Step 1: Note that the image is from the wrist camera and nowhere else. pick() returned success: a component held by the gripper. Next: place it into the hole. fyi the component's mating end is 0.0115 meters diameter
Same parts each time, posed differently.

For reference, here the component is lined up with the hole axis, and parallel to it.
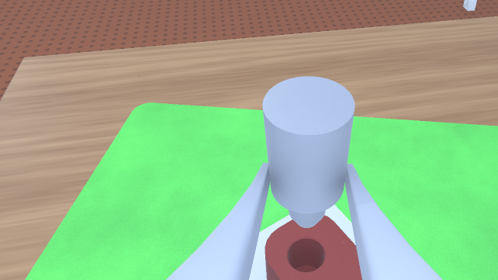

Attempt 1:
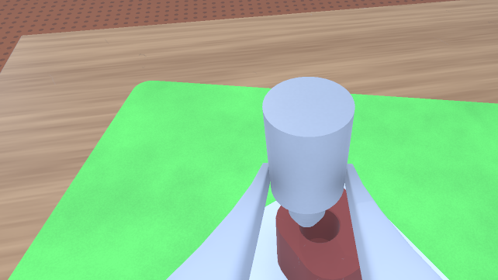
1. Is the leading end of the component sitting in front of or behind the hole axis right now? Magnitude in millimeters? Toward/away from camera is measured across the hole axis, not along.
behind, 0.7 mm
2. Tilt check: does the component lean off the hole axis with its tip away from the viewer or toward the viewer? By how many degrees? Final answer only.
0°
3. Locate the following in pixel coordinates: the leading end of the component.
(306, 218)
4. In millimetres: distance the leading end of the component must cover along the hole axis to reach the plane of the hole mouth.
2.2 mm

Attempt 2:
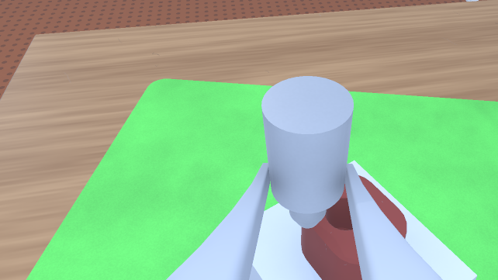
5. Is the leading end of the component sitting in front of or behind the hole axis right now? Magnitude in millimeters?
in front, 5.1 mm
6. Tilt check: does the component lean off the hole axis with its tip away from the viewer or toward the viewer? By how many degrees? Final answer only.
toward, 1°
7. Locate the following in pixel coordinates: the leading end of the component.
(307, 219)
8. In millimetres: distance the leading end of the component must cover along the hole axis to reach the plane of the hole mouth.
2.3 mm

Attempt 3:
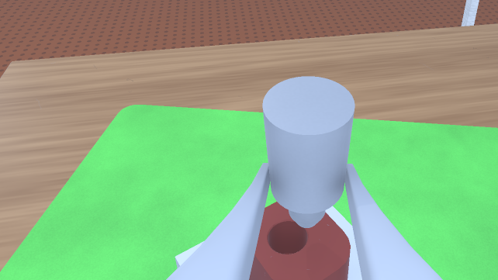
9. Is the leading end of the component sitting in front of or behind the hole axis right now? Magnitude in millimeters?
behind, 1.5 mm
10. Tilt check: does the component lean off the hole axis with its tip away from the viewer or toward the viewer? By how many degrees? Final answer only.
away, 3°
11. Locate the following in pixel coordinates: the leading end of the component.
(306, 218)
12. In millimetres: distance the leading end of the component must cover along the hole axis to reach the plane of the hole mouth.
6.2 mm

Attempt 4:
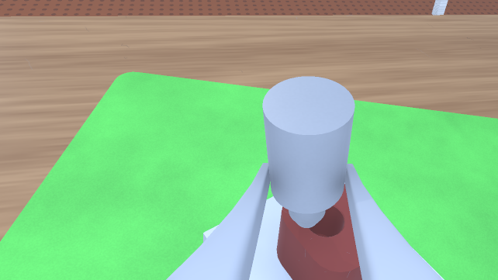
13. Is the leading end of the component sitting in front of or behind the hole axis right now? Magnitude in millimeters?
in front, 3.3 mm
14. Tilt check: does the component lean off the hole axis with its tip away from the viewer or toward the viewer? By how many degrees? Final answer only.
away, 1°
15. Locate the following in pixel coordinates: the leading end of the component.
(306, 218)
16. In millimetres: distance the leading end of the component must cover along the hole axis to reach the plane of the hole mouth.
2.5 mm

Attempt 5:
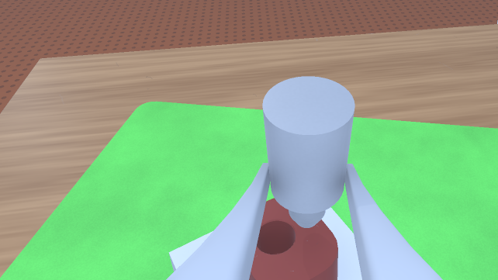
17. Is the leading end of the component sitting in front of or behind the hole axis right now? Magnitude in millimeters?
behind, 2.0 mm
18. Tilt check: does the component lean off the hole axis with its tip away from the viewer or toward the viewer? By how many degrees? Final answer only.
away, 3°
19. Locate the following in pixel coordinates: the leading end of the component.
(306, 218)
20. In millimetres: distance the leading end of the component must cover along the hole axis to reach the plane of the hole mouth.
4.3 mm

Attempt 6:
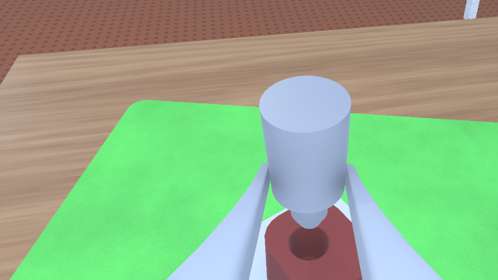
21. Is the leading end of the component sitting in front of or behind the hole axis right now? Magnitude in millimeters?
behind, 3.5 mm
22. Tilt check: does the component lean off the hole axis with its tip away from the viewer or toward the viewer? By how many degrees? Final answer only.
away, 1°
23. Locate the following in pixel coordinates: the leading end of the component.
(309, 219)
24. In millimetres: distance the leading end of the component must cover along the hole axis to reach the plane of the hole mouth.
6.2 mm

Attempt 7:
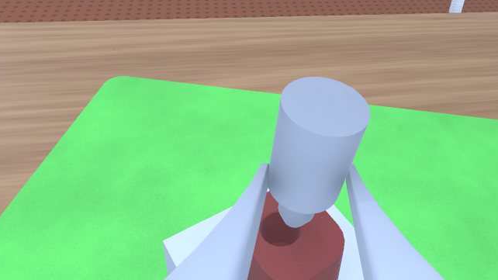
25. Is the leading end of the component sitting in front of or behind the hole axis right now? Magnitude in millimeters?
behind, 2.4 mm
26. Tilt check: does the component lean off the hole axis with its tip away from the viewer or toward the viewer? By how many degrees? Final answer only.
0°
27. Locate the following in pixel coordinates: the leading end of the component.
(293, 218)
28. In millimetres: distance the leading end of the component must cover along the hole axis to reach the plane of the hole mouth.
1.8 mm
